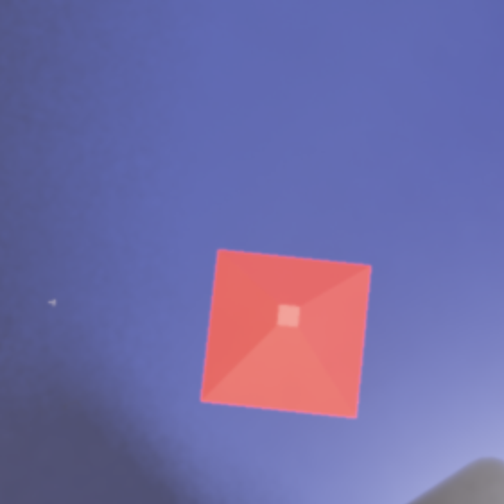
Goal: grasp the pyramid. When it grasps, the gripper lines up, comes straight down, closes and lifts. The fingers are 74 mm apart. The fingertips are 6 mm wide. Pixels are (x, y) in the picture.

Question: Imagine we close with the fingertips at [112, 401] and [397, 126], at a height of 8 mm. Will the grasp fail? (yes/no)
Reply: yes
